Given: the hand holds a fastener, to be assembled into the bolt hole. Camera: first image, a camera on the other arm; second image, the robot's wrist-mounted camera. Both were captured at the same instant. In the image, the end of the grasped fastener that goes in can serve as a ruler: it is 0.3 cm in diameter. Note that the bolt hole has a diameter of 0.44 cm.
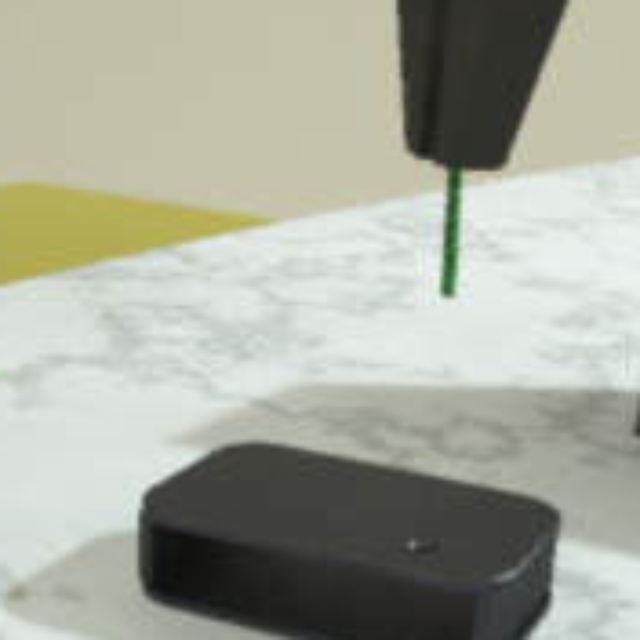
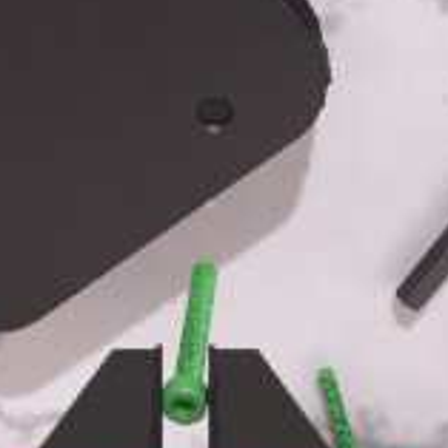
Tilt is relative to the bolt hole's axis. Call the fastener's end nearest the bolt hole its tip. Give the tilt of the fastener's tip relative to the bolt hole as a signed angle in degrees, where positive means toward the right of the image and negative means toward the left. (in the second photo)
+3°
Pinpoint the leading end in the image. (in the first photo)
[447, 296]
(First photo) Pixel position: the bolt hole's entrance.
[423, 547]
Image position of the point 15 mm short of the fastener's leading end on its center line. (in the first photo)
[452, 208]
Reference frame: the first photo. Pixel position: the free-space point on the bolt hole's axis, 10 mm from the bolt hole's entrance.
[427, 495]
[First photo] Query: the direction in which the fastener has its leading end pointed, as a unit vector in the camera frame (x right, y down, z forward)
[-0.08, 0.93, 0.36]
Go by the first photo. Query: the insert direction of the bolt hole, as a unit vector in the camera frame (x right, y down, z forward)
[-0.12, 0.91, 0.39]
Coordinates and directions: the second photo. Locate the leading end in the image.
[205, 270]
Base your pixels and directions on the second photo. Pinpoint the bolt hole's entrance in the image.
[215, 114]
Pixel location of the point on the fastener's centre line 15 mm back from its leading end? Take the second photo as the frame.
[193, 343]
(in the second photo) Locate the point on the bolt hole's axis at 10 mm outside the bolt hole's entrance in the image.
[213, 143]
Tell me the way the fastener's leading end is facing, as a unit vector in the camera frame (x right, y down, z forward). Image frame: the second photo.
[0.09, -0.50, 0.86]
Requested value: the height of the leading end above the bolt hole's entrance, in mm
46.2
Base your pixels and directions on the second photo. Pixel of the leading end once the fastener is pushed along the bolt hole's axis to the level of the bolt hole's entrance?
[215, 112]
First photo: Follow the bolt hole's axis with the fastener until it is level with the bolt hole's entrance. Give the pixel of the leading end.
[425, 547]
